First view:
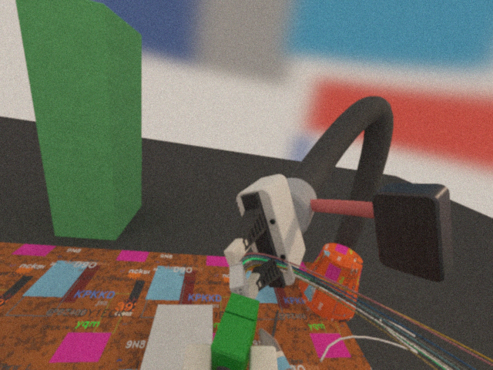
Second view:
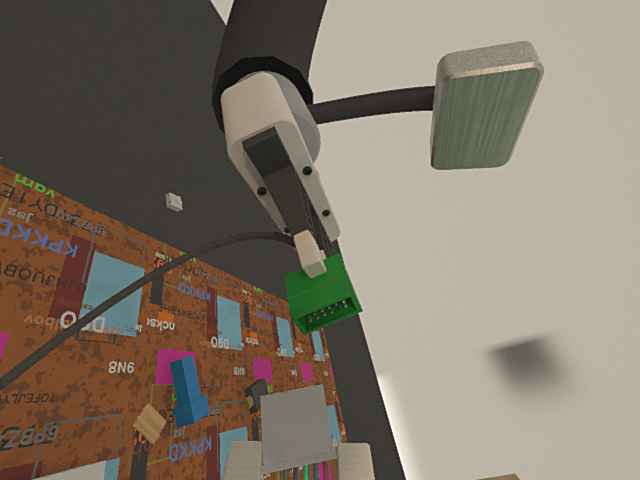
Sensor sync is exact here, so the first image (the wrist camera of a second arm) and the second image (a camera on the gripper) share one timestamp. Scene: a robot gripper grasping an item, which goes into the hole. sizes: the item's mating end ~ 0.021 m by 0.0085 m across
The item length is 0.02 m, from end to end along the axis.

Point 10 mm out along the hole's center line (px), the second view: (333, 336)
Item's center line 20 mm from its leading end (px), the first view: (239, 275)
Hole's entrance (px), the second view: (327, 314)
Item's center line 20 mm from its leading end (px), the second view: (300, 464)
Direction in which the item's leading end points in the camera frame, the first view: [0.08, 0.34, -0.94]
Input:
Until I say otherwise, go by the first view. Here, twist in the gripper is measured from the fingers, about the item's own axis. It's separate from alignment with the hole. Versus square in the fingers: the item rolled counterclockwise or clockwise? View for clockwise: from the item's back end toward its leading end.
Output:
Counterclockwise
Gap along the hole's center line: 19.2 mm
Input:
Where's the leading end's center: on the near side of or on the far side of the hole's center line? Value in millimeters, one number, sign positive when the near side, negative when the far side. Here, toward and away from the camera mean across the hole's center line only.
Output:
-20.7
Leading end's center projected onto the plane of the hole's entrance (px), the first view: (229, 331)
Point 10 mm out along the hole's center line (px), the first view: (249, 294)
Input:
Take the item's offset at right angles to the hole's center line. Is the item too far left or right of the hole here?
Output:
left
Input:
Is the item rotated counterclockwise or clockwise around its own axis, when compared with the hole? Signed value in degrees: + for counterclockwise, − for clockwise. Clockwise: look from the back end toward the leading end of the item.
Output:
-16.5
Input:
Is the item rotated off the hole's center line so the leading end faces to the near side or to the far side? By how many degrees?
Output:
Near side, 11.0 degrees
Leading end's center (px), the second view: (293, 391)
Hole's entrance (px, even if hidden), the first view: (244, 313)
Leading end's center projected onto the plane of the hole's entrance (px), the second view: (288, 343)
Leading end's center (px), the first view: (240, 299)
